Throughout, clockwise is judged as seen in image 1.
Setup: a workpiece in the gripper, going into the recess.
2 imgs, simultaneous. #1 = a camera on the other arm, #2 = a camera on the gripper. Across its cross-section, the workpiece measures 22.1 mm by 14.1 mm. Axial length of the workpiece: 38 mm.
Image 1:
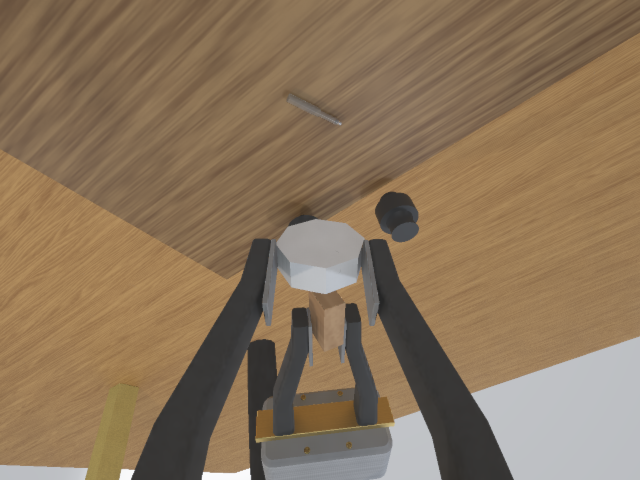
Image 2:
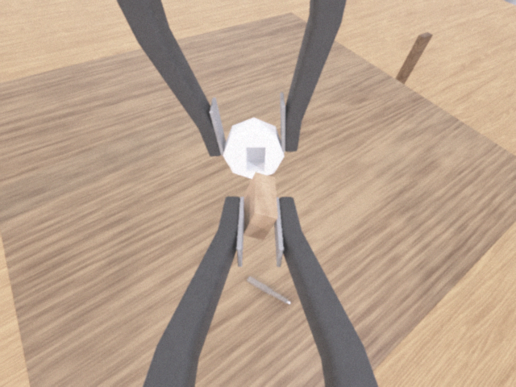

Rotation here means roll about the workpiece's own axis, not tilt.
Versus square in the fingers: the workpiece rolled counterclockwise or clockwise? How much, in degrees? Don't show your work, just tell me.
counterclockwise, 19.7 degrees
